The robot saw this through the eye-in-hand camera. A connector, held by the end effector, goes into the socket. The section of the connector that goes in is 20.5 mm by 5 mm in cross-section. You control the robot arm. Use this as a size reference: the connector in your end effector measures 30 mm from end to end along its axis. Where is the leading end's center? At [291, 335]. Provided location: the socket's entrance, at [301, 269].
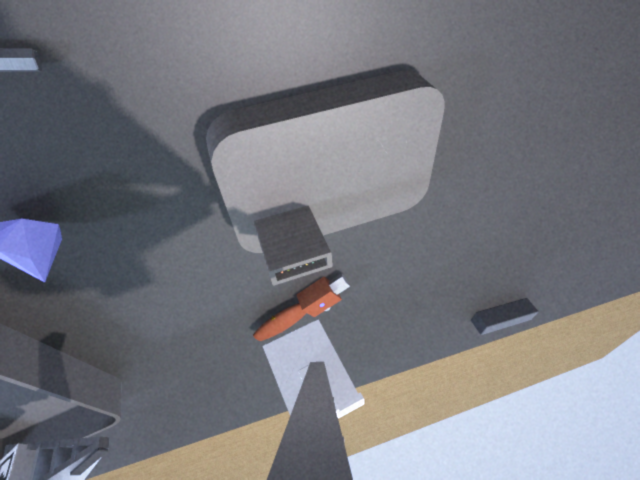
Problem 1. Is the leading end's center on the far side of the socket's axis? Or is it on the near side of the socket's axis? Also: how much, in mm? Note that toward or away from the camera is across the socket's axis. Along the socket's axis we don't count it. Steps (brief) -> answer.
Leading end at [291, 335], socket at [301, 269]
Gap along the axis ≈ 24.6 mm
Pushed straight in, it lands at [274, 279]
Its miss has a component of 0.4 px to the far side
Scale that way ≈ 1.54 px/mm
Offset = 0.4 / 1.54 = 0.3 mm
So: 0.3 mm to the far side

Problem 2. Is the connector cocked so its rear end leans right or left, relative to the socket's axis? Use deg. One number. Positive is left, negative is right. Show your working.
Leading end at [291, 335]
10 mm back along its center line: [303, 360]
If it were straight, that would be at [300, 361]
The difference has a component of 3.6 px right
At about 3.12 px/mm, that's 3.6 / 3.12 = 1.2 mm
Its rear end leans asin(1.2 / 10) = 7° that way, so its leading end points left
So: -7

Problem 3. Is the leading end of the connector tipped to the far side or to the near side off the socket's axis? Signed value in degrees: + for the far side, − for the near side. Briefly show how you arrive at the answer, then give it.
If it were straight, the connector would be seen about 62° from end-on
It's seen about 64° from end-on
Its rear end leans 64 - 62 = 2° to the far side, so its leading end points to the near side
So: -2

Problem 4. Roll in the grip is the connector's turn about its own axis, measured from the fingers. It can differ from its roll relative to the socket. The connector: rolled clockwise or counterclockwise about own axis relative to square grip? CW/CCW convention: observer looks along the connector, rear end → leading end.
counterclockwise

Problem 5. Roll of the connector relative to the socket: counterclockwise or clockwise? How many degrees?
2° counterclockwise
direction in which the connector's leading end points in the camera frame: [-0.43, -0.67, 0.60]
